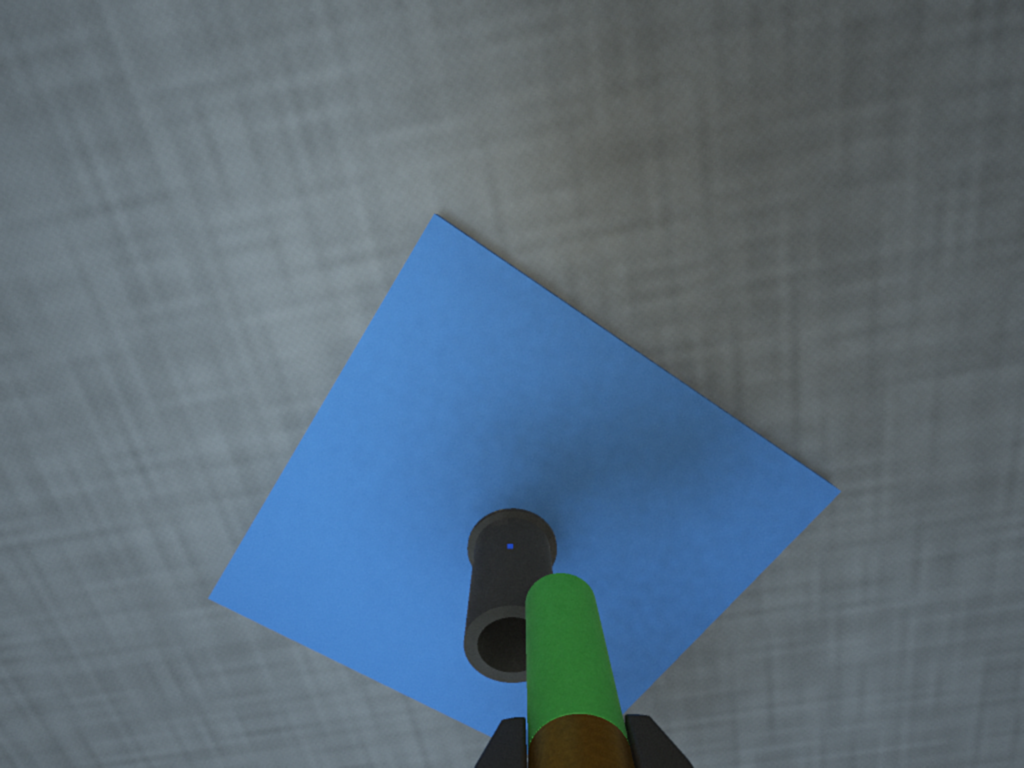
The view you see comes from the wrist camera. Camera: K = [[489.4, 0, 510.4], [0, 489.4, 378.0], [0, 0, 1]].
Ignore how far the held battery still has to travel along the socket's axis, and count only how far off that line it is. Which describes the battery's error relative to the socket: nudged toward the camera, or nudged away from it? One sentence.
It's nudged toward the camera.
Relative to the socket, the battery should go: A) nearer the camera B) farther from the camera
B
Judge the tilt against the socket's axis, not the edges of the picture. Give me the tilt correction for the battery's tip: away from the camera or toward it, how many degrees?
Toward the camera, 6°
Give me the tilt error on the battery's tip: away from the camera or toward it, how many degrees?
Away from the camera, 6°
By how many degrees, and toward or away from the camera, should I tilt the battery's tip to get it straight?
6 degrees, toward the camera.
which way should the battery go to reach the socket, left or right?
left
